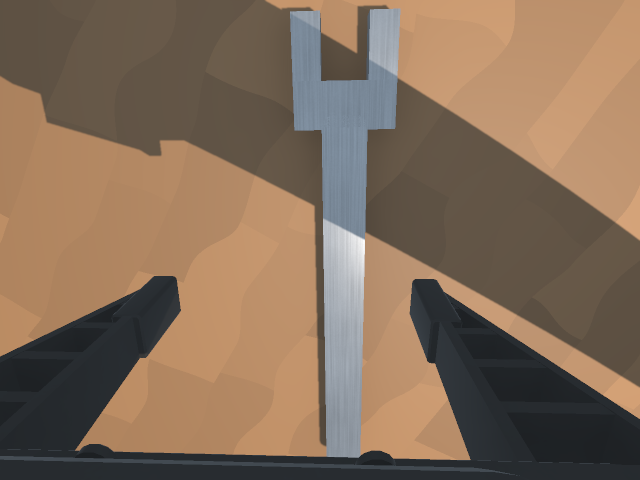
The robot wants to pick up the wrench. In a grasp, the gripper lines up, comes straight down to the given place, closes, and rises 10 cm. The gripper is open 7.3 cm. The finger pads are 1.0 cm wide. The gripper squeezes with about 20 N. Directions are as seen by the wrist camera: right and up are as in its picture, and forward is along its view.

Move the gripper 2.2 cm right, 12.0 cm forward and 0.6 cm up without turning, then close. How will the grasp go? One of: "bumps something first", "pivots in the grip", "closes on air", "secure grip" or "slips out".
secure grip

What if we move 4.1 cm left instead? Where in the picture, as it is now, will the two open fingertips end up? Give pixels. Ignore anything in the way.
(49, 294) and (278, 297)

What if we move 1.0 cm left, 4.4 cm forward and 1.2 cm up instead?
(193, 252) and (363, 253)

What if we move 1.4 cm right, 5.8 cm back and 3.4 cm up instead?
(137, 140) and (581, 141)

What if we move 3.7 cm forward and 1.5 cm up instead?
(211, 244) and (389, 246)

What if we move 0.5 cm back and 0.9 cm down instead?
(173, 327) and (414, 331)

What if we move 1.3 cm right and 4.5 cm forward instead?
(246, 279) and (416, 281)

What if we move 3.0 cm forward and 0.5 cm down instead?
(207, 296) and (392, 298)
